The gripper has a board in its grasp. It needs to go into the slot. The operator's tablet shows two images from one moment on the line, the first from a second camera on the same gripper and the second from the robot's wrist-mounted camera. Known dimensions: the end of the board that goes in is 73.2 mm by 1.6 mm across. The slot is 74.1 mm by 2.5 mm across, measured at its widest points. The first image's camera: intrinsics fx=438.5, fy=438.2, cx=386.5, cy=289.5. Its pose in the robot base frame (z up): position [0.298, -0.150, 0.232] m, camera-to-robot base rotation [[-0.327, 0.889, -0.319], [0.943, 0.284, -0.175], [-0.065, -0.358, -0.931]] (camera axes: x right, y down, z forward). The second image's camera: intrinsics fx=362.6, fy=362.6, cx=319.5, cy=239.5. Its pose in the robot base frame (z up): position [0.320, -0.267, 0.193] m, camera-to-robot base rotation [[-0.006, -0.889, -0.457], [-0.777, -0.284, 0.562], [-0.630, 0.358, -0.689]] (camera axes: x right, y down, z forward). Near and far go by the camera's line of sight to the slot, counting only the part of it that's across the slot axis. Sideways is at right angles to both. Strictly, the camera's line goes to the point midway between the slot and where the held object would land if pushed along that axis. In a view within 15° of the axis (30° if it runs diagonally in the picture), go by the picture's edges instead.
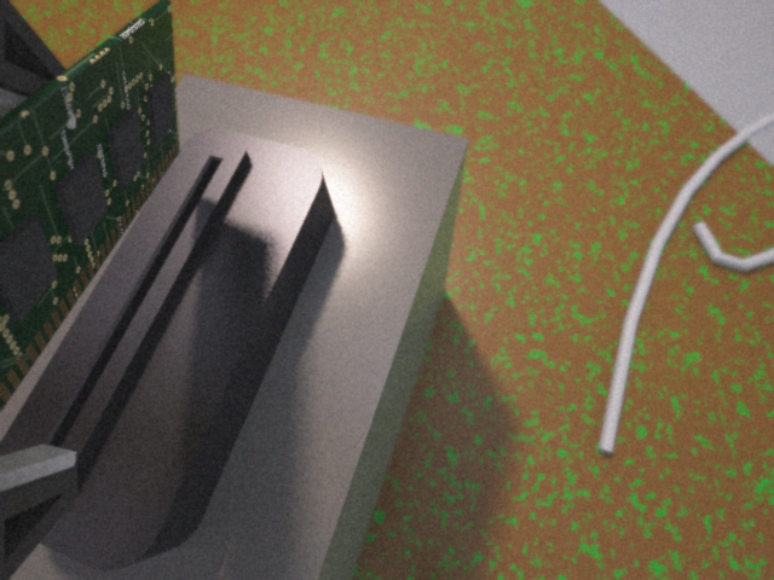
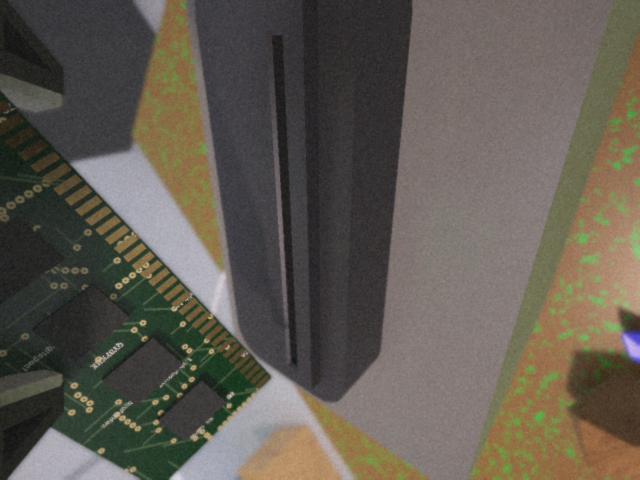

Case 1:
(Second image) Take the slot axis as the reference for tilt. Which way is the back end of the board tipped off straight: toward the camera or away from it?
The back end is tipped away from the camera.
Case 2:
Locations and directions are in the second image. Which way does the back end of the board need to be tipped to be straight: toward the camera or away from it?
The back end needs to be tipped toward the camera.
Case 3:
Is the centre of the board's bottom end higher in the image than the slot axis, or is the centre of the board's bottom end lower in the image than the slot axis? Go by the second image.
Higher
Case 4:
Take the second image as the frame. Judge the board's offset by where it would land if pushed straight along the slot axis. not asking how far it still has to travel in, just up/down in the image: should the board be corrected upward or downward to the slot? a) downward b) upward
a
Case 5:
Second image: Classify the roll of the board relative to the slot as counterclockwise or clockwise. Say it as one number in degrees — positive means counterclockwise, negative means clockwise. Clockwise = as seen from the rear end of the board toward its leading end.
14
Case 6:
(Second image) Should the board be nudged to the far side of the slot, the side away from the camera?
No
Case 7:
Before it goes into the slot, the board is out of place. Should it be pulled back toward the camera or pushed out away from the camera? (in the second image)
Pulled back
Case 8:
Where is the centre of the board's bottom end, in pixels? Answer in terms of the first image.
(95, 266)
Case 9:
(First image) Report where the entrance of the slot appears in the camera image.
(139, 292)
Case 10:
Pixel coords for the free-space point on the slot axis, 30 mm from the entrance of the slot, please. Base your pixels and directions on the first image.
(25, 224)
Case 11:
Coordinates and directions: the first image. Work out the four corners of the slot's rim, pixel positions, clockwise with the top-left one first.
(209, 159), (218, 162), (49, 462), (38, 457)
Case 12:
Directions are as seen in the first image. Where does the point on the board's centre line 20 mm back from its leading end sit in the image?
(68, 166)
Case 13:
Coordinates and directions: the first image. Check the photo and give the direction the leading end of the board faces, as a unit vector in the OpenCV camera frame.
[-0.29, 0.64, 0.72]
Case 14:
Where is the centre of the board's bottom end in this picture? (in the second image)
(163, 261)
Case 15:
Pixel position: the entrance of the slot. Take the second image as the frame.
(285, 237)
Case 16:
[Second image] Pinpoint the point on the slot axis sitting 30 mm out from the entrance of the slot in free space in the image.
(148, 306)
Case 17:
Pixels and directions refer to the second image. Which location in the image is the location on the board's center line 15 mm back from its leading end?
(87, 321)
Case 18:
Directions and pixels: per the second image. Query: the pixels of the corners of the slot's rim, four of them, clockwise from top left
(269, 39), (279, 39), (296, 366), (288, 361)
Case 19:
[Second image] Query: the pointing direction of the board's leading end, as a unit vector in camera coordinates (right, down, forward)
[0.72, -0.64, 0.28]
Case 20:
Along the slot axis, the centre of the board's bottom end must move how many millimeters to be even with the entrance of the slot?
22.6 mm
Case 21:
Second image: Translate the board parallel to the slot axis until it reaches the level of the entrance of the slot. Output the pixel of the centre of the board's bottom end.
(258, 220)
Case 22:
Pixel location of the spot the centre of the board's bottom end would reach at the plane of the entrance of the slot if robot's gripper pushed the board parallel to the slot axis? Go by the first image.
(167, 309)
